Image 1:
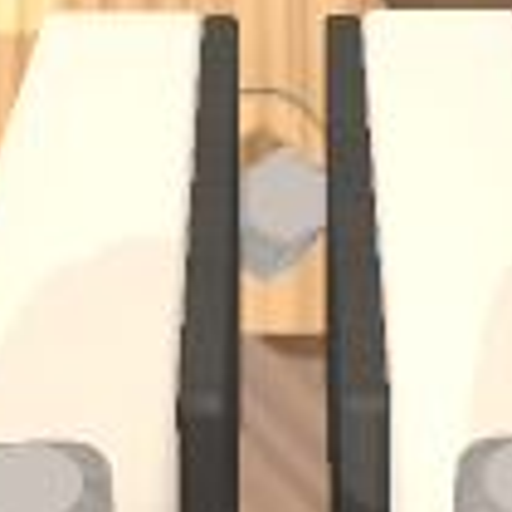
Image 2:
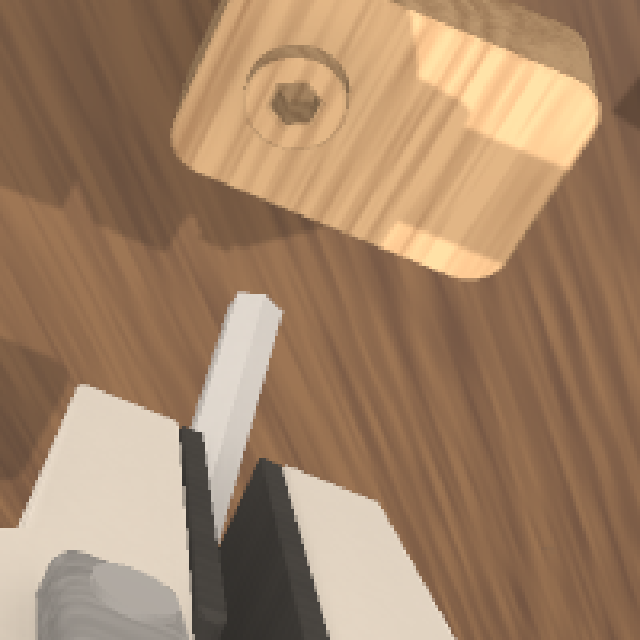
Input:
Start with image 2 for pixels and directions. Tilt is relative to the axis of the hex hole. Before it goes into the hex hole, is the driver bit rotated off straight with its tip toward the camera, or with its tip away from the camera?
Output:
It's rotated with its tip toward the camera.
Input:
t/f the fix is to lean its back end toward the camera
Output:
true
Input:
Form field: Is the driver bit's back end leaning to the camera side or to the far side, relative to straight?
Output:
The back end leans 11° to the far side.
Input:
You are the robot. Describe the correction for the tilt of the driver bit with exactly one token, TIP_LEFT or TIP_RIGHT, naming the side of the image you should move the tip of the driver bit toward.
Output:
TIP_LEFT
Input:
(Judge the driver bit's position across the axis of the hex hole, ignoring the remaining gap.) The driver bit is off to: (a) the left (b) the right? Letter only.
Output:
a
